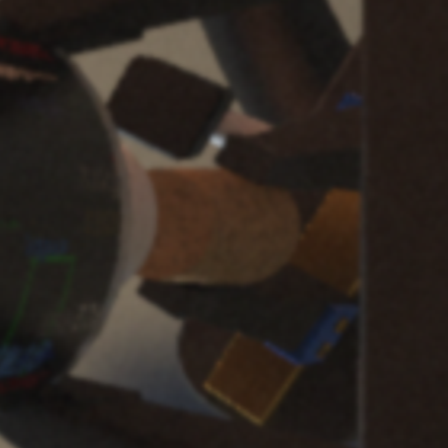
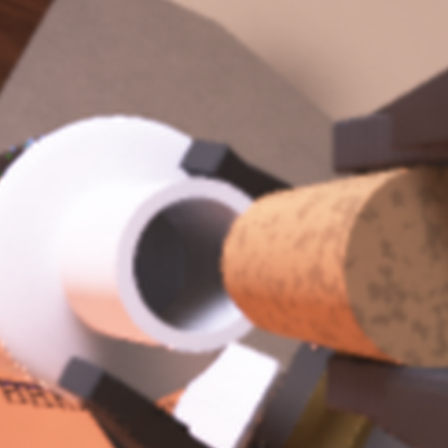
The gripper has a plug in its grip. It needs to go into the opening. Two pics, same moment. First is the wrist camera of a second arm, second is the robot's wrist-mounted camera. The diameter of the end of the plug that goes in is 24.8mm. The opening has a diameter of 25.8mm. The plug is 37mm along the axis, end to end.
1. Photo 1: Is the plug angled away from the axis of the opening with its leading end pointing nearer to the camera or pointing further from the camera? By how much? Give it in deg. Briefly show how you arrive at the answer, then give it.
Leading end at x=154, y=223
30 mm back along its center line: x=221, y=225
If it were straight, that would be at x=215, y=223
The difference has a component of 5.2 px nearer to the camera
At about 4.8 px/mm, that's 5.2 / 4.8 = 1.1 mm
Its back end leans asin(1.1 / 30) = 2° that way, so its leading end points further from the camera
Answer: Further, 2°
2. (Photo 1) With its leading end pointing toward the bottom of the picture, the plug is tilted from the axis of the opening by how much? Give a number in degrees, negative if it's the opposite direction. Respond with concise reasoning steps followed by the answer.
Leading end at x=154, y=223
30 mm back along its center line: x=221, y=225
If it were straight, that would be at x=215, y=223
The difference has a component of 2.6 px toward the bottom of the picture
At about 4.45 px/mm, that's 2.6 / 4.45 = 0.6 mm
Its back end leans asin(0.6 / 30) = 1° that way, so its leading end points toward the top of the picture
Answer: -1
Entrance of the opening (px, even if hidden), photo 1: x=67, y=215
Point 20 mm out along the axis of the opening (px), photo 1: x=119, y=215
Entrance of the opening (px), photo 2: x=197, y=265
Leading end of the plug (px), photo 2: x=287, y=263
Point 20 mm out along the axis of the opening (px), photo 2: x=243, y=266
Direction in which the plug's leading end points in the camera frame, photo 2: [-0.24, -0.03, 0.97]
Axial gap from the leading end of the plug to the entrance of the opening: 31.2 mm
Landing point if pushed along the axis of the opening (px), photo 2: x=209, y=262
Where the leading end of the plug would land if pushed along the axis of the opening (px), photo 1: x=76, y=224
